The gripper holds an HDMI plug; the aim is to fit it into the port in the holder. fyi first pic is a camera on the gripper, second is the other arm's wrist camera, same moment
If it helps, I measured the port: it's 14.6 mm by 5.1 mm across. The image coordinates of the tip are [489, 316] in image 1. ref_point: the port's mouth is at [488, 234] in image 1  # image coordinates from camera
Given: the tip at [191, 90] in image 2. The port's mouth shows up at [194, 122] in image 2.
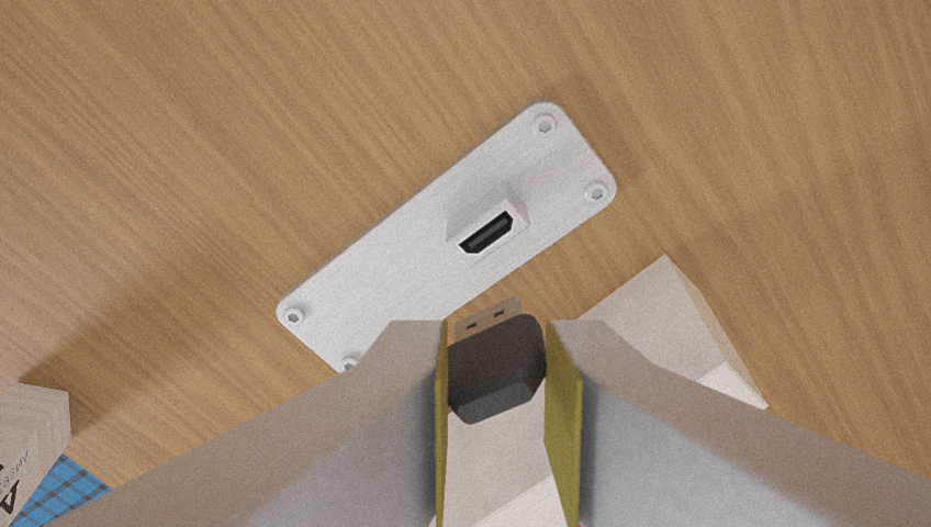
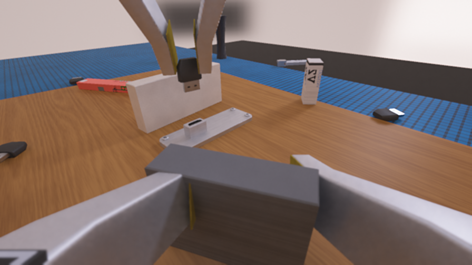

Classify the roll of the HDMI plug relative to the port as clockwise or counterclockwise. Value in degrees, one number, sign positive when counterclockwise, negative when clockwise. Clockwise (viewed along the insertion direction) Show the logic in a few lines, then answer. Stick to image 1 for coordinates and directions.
Across its tip, its midline runs from [459, 329] to [520, 302]
Matched to the port, that would run from [463, 333] to [516, 297]
So it's rolled about 11° clockwise
=> -11
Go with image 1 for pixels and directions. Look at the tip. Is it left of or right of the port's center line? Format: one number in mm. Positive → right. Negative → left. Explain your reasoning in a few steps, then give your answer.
Tip at [489, 316], port at [488, 234]
Gap along the axis ≈ 29.0 mm
Pushed straight in, it lands at [485, 249]
Its miss has a component of 3.2 px left
Scale that way ≈ 4.12 px/mm
Offset = 3.2 / 4.12 = 0.8 mm
=> -0.8
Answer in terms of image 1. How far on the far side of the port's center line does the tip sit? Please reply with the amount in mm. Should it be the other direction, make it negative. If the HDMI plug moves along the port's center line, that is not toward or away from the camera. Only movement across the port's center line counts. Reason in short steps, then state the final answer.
Image 1: tip at [489, 316], port at [488, 234]
Image 2: tip at [191, 90], port at [194, 122]
Let g be the gap along the axis, d the offset away from image 1's camera, and s the offset to the right in image 1
s ≈ -0.8 mm
In image 1 it looks 16.7 mm out along the axis: 0.45 g + 0.89 d = 16.7
In image 2 it looks 27.7 mm out along the axis: 0.89 g + 0.45 d + 0.02 s = 27.7
Solving: g = 29.1 mm, d = 4.1 mm
=> +4.1
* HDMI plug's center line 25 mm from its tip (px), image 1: [494, 397]
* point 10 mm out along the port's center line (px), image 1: [489, 254]
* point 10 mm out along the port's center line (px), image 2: [193, 112]
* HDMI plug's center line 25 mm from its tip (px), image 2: [187, 60]
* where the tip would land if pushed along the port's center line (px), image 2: [195, 120]
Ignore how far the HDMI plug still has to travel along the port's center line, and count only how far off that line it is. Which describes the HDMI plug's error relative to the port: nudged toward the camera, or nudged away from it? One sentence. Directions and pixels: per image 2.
It's nudged away from the camera.
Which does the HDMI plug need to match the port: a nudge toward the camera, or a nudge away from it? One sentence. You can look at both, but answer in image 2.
It needs a nudge toward the camera.
